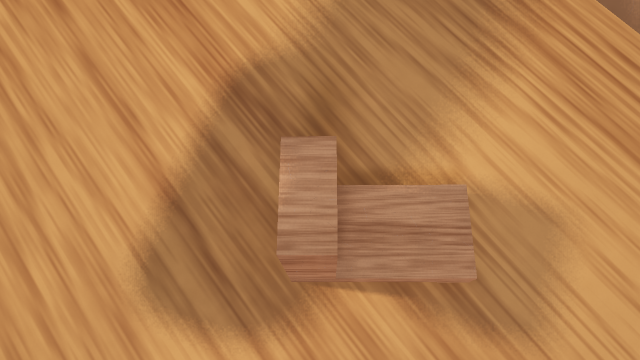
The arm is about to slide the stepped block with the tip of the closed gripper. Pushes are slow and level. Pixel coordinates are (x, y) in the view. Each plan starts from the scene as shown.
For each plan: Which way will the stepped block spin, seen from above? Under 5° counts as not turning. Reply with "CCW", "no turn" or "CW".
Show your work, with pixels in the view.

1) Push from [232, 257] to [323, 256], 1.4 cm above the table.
Center of mass: [346, 223]
Looking along the push, its line passes 1.3 cm right of the center of mass.
Pushing on the right turns it counterclockwise.
Answer: CCW

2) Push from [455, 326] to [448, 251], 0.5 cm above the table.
Center of mass: [346, 223]
Looking along the push, its line passes 5.0 cm right of the center of mass.
Pushing on the right turns it counterclockwise.
Answer: CCW
